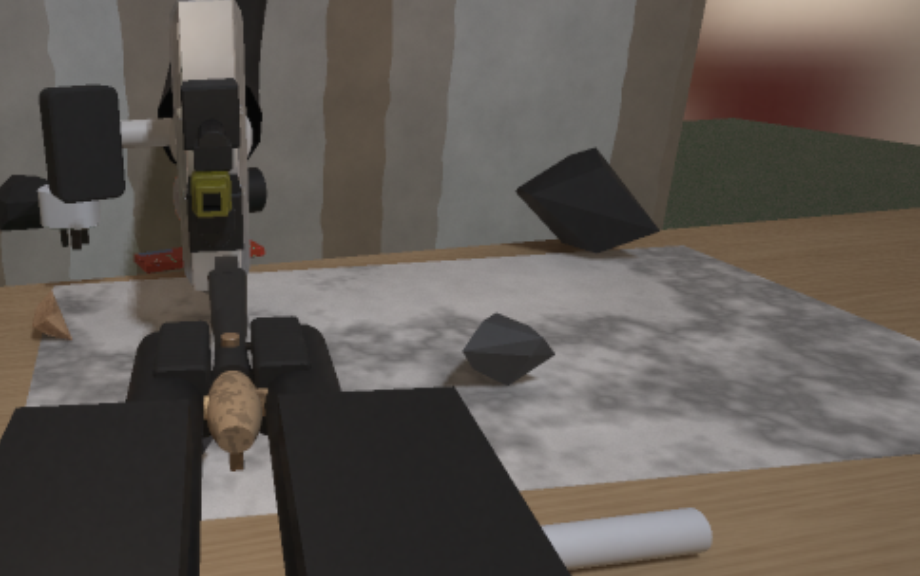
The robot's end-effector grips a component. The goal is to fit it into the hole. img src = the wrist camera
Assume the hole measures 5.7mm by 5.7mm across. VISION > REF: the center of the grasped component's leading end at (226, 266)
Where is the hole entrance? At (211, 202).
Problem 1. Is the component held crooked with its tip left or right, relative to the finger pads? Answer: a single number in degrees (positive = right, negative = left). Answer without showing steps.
0
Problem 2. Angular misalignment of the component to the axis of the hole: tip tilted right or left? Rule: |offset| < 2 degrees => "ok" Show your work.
Tip at (226, 266)
50 mm back along its center line: (231, 364)
If it were straight, that would be at (235, 354)
The difference has a component of 4.1 px left
At about 6.1 px/mm, that's 4.1 / 6.1 = 0.7 mm
Its rear end leans asin(0.7 / 50) = 1° that way, so its tip points right
So: ok
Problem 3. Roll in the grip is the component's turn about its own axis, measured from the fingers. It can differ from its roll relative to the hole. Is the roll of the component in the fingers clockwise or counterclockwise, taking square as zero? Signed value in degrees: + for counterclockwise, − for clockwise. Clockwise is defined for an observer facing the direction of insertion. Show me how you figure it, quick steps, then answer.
Across its tip, its midline runs from (215, 267) to (237, 265)
Square in the fingers, that would run from (215, 267) to (237, 265)
So it's rolled about 0°
So: 0
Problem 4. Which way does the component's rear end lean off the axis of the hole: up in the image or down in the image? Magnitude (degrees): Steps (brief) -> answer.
Tip at (226, 266)
50 mm back along its center line: (231, 364)
If it were straight, that would be at (235, 354)
The difference has a component of 10.1 px down in the image
At about 5.6 px/mm, that's 10.1 / 5.6 = 1.8 mm
Its rear end leans asin(1.8 / 50) = 2° that way, so its tip points up in the image
So: down, 2 degrees
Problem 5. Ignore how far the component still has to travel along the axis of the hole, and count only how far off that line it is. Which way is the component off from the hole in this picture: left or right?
right
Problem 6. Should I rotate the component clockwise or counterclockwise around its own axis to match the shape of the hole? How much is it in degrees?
clockwise, 1 degree
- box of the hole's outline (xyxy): [201, 192, 221, 211]
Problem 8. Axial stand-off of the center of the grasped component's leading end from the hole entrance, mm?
Hard to tell when looking along the axis: about 56 to 81 mm. A side view would help.
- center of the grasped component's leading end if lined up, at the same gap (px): (215, 264)
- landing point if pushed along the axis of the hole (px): (220, 203)
